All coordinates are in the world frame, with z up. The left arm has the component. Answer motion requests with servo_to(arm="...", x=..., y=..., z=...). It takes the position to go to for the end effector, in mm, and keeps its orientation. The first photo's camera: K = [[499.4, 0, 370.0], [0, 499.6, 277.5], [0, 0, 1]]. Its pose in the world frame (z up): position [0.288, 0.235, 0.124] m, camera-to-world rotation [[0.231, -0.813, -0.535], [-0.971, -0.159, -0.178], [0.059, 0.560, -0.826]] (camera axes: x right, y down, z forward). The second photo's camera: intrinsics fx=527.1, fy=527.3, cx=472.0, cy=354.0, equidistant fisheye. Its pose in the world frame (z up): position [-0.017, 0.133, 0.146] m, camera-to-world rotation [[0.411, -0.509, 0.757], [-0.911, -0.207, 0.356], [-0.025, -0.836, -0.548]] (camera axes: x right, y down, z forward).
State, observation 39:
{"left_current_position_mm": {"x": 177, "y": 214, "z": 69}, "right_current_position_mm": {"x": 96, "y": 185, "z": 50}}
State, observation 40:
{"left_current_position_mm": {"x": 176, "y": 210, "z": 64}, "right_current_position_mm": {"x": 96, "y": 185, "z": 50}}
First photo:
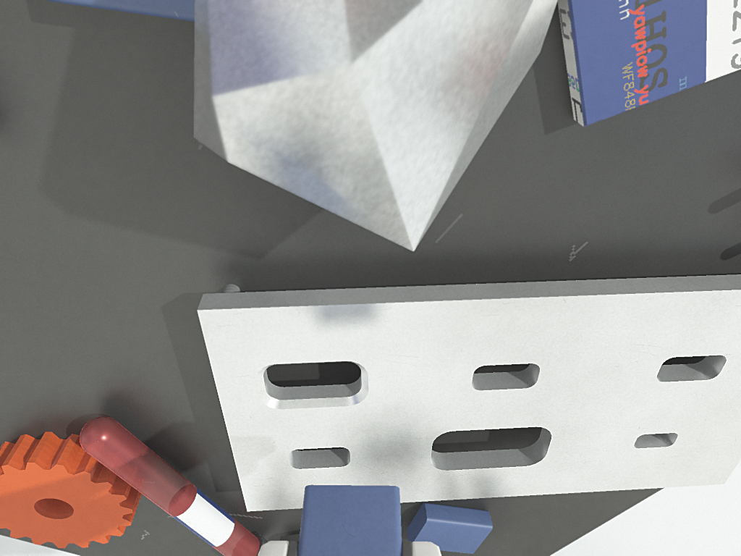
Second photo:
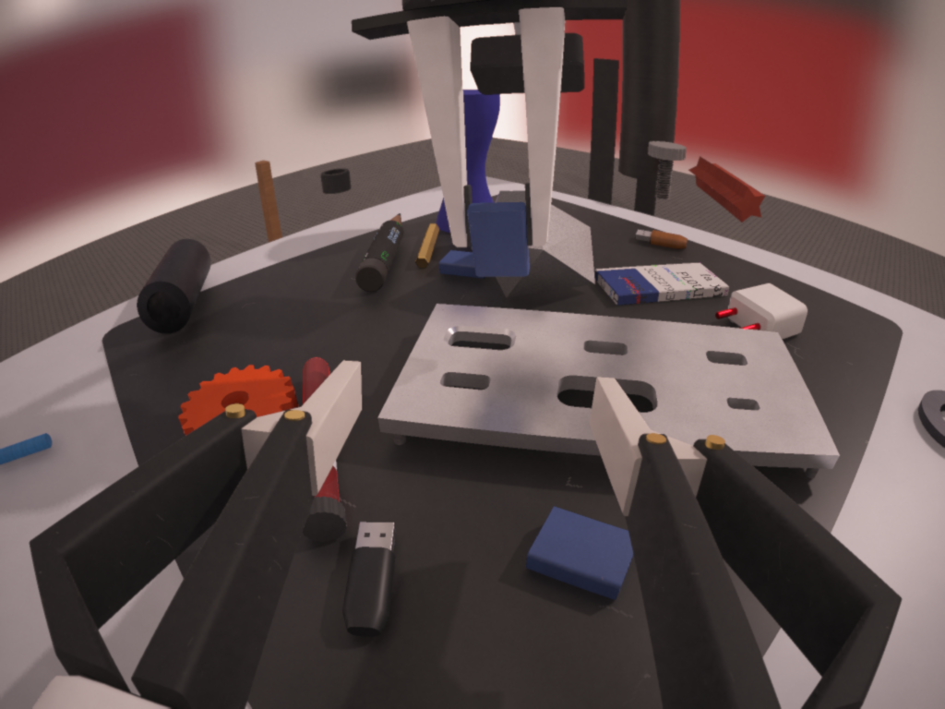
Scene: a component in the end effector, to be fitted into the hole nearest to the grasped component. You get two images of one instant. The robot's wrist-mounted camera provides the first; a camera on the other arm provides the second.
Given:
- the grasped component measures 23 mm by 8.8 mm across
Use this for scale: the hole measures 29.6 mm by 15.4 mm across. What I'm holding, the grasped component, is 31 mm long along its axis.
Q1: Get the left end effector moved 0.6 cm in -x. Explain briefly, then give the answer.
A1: Now at {"x": 176, "y": 210, "z": 64}
Move by {"x": -6, "y": 0, "z": 0}
x: 176 - 6 = 170
y: 210 + 0 = 210
z: 64 + 0 = 64
So: servo_to(arm="left", x=170, y=210, z=64)
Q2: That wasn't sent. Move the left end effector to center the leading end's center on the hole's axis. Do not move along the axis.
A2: servo_to(arm="left", x=174, y=221, z=64)
